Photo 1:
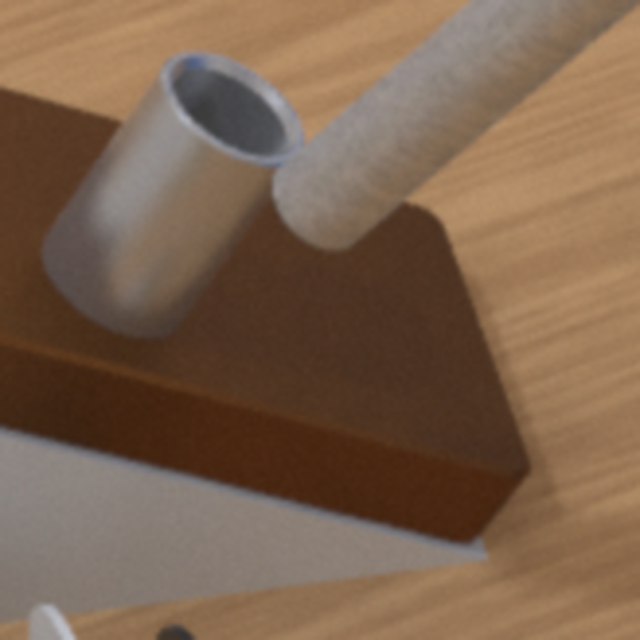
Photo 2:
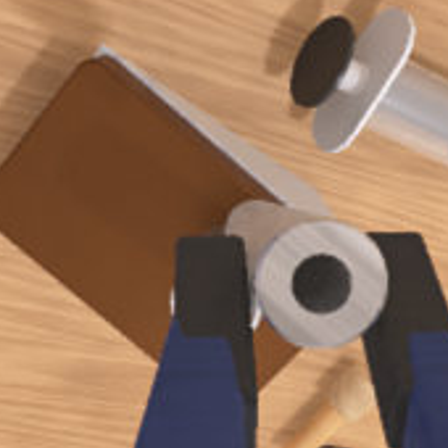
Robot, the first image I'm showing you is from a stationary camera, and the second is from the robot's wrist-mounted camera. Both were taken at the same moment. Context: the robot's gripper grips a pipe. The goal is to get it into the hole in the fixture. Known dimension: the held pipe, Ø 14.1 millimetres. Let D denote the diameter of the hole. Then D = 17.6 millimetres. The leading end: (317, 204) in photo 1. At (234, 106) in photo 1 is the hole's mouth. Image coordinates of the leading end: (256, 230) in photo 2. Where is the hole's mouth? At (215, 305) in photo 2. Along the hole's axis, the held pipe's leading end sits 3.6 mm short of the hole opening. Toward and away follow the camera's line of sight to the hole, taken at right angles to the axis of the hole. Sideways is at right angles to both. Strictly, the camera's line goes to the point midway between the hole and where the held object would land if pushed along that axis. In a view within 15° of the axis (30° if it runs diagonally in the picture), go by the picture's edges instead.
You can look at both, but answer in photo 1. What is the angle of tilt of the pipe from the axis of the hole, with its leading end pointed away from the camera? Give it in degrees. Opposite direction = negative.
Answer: 12
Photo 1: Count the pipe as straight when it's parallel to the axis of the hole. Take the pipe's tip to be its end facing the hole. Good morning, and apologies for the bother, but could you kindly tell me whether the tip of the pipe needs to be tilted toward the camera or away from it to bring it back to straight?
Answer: Toward
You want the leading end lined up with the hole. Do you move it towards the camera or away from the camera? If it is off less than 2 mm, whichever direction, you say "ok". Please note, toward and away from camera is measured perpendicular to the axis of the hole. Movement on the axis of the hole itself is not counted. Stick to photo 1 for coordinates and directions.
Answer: Away
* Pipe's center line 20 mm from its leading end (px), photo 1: (404, 130)
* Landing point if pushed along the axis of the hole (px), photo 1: (303, 223)
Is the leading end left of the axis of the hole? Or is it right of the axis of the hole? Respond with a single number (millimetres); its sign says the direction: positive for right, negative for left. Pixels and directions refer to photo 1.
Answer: 16.7
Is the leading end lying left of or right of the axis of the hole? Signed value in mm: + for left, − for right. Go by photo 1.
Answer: -16.7
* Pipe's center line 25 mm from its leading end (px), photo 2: (263, 236)
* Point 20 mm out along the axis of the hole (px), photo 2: (203, 335)
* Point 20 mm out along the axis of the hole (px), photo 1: (307, 2)
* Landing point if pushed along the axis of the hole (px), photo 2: (257, 226)
